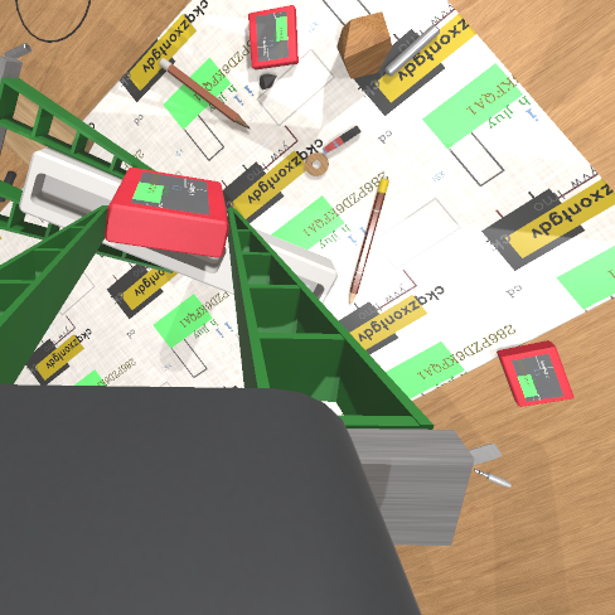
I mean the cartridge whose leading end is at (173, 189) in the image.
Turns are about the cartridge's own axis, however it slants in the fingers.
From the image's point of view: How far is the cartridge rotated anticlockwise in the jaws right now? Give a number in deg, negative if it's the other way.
-9
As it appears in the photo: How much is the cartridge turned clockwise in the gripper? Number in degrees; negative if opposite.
+9
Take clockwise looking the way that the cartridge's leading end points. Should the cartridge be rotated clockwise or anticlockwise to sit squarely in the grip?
Anticlockwise
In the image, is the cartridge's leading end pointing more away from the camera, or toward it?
Away
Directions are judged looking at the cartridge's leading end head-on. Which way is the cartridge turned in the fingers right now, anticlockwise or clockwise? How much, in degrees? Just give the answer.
9° anticlockwise
